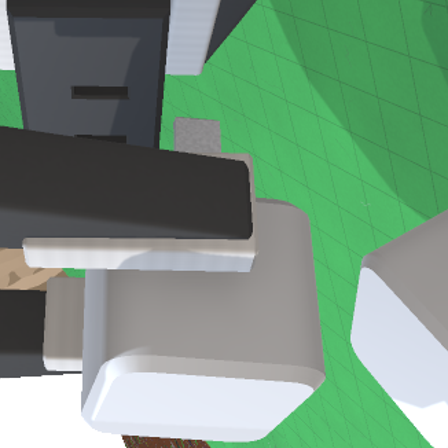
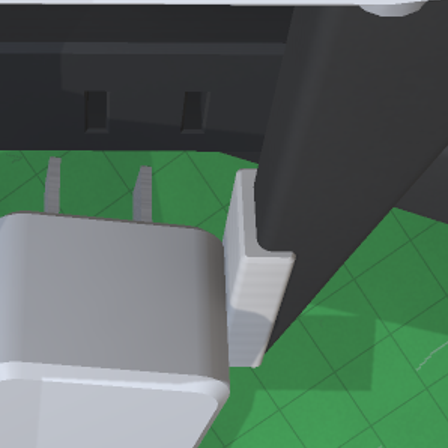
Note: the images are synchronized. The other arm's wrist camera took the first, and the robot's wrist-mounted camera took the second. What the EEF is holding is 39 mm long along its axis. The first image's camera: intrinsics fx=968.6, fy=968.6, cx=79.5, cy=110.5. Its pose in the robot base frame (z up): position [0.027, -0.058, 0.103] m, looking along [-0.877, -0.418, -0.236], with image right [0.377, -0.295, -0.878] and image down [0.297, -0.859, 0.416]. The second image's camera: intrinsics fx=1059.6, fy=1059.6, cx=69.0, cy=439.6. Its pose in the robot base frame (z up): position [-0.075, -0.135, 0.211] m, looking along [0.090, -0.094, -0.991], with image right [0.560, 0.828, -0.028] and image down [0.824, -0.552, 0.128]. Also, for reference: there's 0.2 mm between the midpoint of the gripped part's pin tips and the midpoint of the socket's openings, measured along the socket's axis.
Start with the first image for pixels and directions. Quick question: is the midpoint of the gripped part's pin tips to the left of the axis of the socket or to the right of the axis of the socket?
right

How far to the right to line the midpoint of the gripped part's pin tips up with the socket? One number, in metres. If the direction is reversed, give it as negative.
-0.0123

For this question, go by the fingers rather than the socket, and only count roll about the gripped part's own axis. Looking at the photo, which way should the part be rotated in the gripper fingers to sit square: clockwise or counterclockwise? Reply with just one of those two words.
counterclockwise

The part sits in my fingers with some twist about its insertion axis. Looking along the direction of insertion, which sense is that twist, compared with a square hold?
Clockwise

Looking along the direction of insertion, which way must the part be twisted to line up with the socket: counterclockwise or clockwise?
counterclockwise

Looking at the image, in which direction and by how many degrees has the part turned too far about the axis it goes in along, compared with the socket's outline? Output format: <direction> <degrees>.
clockwise 8

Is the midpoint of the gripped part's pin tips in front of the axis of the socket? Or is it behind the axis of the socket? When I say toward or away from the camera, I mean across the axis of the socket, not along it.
behind

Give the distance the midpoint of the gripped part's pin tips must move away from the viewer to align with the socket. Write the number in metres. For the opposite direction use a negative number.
-0.0066

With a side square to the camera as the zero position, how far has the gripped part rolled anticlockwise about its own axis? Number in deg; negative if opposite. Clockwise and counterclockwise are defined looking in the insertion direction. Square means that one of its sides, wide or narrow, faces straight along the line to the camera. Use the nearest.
-13

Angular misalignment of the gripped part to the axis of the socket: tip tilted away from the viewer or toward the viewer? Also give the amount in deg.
0°
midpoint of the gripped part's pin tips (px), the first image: (187, 142)
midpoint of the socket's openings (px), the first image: (101, 117)
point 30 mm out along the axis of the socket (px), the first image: (95, 321)
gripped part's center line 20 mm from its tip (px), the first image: (190, 269)
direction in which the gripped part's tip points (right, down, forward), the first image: [0.03, -0.84, 0.54]
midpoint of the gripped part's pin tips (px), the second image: (97, 173)
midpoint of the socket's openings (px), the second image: (146, 113)
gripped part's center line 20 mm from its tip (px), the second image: (95, 296)
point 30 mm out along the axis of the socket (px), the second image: (147, 314)
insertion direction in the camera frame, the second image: [0.02, -0.92, 0.39]
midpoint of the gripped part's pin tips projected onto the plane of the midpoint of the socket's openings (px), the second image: (97, 172)
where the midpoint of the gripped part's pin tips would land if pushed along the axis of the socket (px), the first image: (187, 141)
